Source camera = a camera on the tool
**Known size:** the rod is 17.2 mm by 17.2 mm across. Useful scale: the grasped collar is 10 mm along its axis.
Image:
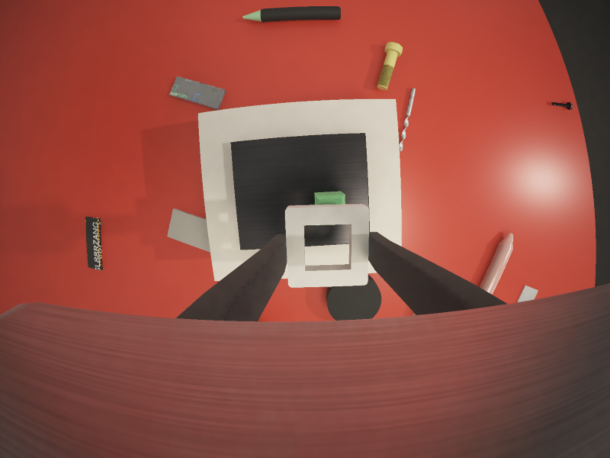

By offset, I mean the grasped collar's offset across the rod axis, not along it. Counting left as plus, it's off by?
2.7 mm
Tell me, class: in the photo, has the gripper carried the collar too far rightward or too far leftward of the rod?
It has carried it too far leftward.
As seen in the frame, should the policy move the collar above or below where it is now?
Above
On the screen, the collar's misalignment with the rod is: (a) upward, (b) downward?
(b) downward
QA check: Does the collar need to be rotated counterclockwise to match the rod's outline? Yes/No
Yes
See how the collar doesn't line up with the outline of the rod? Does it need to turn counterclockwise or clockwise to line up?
counterclockwise
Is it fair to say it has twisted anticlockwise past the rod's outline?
No
